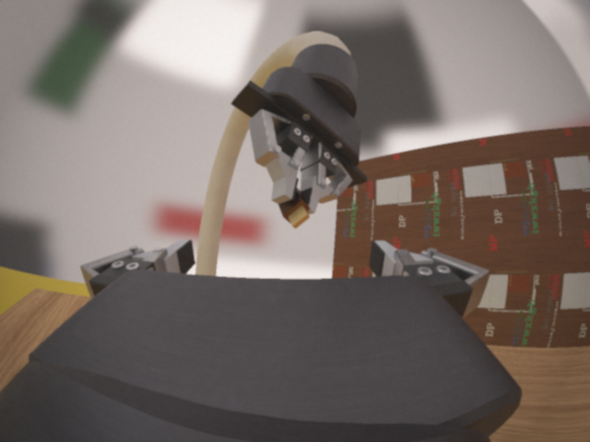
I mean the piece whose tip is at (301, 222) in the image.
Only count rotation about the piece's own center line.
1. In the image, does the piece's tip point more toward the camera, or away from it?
Toward
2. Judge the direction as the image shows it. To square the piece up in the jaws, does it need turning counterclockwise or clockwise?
Counterclockwise
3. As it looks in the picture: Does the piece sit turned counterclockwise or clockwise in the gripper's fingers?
Clockwise
